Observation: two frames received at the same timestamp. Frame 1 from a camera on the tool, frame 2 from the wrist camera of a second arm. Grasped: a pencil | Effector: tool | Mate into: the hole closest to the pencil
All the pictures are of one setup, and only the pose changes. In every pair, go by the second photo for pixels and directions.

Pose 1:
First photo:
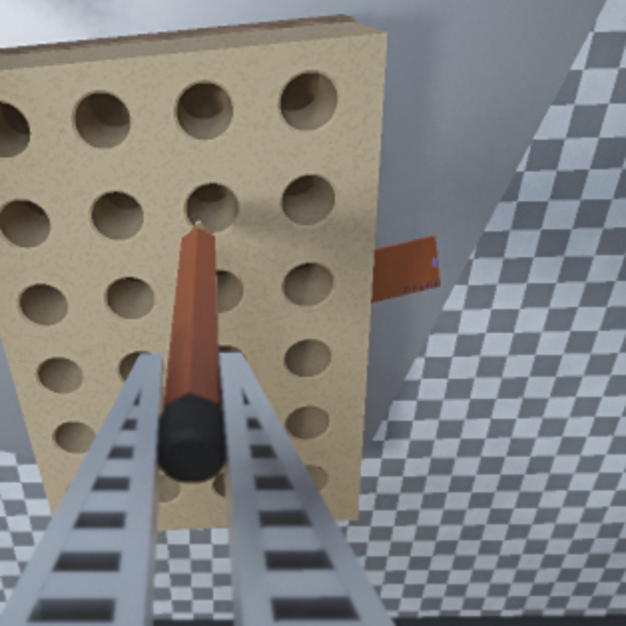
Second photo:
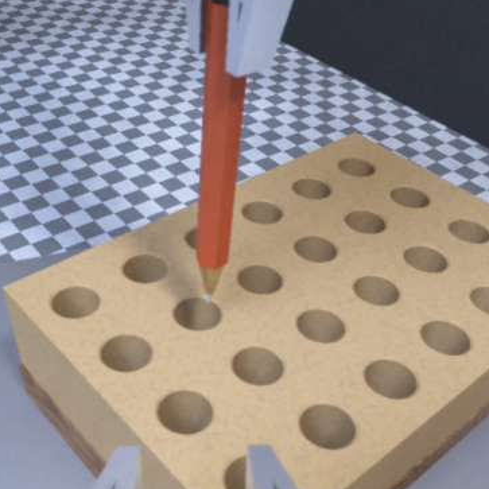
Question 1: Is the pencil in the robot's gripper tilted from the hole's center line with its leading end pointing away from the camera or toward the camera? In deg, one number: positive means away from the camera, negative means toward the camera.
2

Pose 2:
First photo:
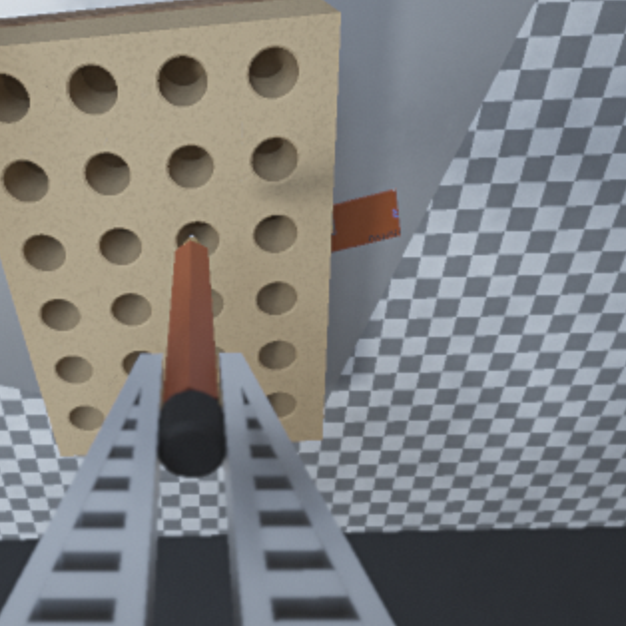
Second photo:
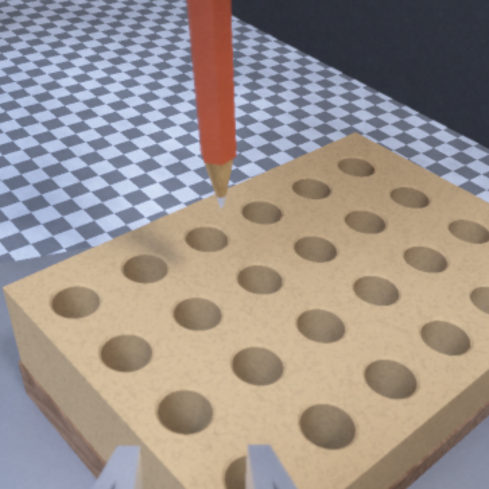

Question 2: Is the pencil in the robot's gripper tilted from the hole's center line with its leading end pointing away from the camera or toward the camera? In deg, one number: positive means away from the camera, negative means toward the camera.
7
